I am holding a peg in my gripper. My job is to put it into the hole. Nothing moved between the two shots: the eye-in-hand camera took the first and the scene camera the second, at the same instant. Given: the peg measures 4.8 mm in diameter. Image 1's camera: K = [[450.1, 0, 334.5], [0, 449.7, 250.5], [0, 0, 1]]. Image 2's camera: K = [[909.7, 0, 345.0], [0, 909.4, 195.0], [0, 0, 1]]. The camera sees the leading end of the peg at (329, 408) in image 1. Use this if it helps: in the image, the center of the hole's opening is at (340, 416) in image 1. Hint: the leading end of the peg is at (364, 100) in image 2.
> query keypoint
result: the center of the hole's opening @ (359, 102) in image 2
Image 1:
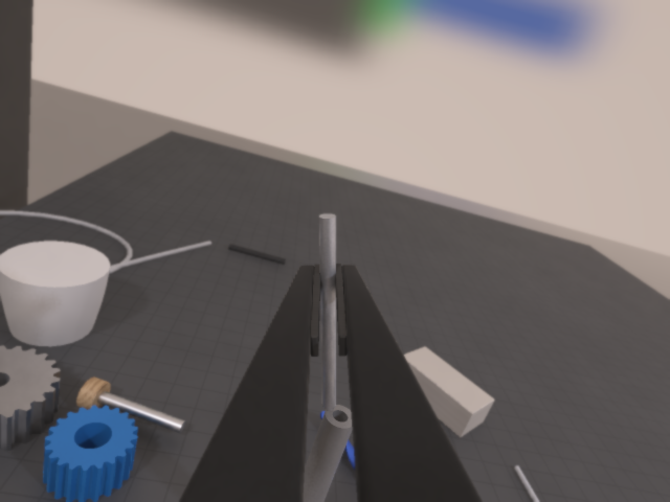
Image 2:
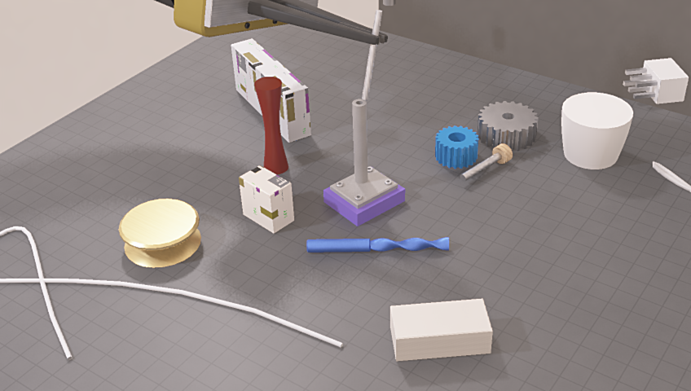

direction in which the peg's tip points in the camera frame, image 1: [0.00, 0.93, 0.38]
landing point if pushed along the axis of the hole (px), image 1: (329, 409)
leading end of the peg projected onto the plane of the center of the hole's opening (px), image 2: (364, 101)
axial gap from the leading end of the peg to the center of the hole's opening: 0.03 cm
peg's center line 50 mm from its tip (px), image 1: (328, 275)

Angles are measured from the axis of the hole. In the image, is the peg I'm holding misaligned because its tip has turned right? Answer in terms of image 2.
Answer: No

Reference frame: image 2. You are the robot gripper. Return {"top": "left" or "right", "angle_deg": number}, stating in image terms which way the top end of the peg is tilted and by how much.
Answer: {"top": "right", "angle_deg": 10}

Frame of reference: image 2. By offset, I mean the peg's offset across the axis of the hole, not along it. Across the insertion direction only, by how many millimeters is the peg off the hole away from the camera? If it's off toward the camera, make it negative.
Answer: +1.9 mm
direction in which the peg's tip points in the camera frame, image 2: [-0.14, 0.91, 0.40]
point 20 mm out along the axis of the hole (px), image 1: (357, 369)

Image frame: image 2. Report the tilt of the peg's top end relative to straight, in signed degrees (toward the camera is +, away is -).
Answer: -13°

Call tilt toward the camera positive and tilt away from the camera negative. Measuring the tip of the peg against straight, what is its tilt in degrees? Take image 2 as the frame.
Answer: +13°

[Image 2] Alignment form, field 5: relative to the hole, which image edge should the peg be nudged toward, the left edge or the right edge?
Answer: Left edge

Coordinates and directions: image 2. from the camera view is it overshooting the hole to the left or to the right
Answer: to the right
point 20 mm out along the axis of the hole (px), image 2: (358, 79)
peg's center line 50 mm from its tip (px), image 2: (375, 36)

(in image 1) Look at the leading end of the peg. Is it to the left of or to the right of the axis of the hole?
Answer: left

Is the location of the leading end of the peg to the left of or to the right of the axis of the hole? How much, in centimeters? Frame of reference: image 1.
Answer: left, 0.43 cm
